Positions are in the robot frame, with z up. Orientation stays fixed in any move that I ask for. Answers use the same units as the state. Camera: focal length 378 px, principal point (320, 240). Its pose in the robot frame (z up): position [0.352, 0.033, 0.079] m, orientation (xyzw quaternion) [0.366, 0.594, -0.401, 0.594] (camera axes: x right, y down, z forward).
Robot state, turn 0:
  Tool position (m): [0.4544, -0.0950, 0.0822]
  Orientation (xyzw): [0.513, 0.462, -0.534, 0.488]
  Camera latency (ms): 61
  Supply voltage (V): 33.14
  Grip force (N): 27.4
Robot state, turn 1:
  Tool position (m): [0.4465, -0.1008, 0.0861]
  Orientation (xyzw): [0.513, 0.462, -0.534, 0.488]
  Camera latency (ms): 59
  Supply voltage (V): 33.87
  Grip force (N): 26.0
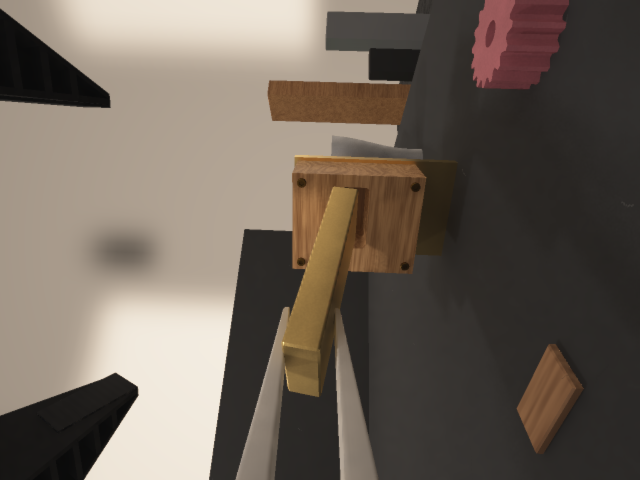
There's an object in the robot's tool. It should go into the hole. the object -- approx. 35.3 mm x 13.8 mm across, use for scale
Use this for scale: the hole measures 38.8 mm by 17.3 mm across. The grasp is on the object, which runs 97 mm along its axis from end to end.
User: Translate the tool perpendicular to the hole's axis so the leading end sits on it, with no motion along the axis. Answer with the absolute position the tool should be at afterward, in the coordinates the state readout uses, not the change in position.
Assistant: [0.4548, -0.1008, 0.0803]

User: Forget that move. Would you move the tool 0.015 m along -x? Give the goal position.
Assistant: [0.4315, -0.1008, 0.0861]

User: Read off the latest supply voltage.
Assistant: 33.87 V
